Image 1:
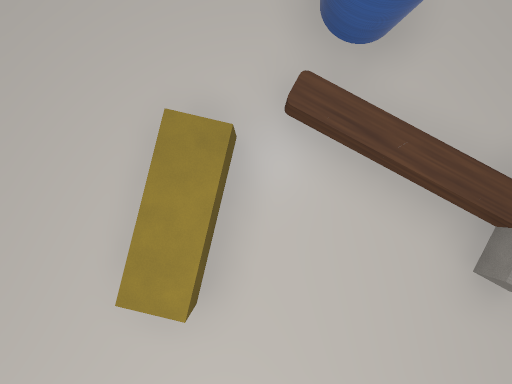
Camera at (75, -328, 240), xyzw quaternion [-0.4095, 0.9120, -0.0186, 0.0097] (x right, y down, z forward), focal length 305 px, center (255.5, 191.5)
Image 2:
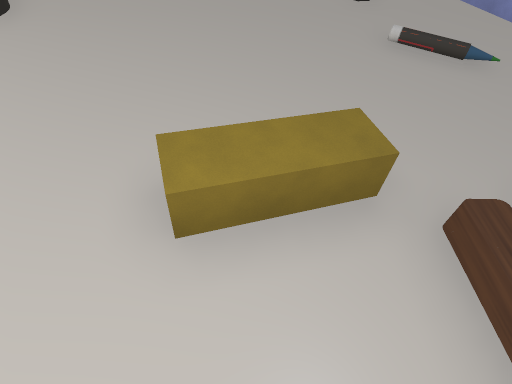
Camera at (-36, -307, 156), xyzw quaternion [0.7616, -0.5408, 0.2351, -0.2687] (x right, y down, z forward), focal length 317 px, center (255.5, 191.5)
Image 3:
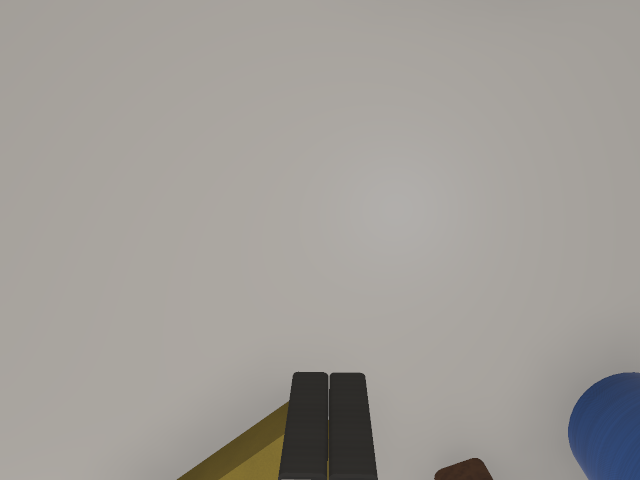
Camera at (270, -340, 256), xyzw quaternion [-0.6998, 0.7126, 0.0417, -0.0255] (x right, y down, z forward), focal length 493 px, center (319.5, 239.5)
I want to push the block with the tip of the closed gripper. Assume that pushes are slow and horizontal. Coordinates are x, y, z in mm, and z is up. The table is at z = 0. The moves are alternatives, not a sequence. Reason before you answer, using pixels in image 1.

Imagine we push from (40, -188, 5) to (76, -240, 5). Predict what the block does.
Center of mass: (181, 213)
Path: (149, 362) to (169, 280)
The line of the push goes through the center of mass.
That leaves almost no lever to turn it.
Answer: It slides along with almost no turn.

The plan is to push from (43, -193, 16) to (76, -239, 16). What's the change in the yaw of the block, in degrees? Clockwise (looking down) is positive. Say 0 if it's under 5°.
Center of mass: (181, 213)
Path: (146, 363) to (164, 285)
Looking along the push, its line passes 1 mm left of the center of mass.
That leaves almost no lever to turn it.
Answer: 0
